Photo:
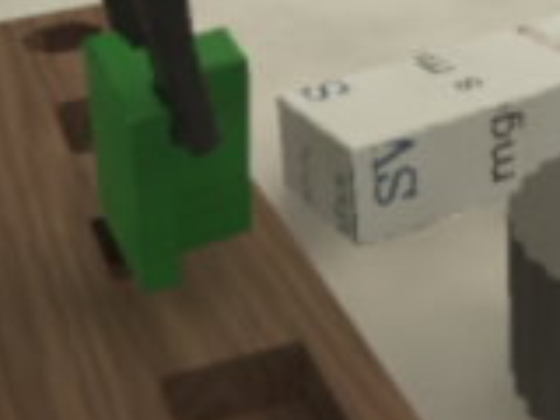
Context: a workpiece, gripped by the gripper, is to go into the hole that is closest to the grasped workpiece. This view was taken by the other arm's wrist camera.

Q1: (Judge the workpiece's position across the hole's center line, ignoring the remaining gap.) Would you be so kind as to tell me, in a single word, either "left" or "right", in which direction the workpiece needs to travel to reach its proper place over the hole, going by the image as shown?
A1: left

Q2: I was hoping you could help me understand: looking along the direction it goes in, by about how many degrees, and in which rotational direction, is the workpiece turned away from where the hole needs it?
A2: 6.1° counterclockwise

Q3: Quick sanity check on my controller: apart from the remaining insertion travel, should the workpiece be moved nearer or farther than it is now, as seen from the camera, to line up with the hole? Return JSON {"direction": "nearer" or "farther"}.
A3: {"direction": "farther"}

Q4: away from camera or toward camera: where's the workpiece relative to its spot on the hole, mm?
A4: toward camera, 11 mm

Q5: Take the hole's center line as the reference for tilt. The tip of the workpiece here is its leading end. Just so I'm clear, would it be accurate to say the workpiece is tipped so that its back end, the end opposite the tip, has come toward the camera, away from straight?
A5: Yes
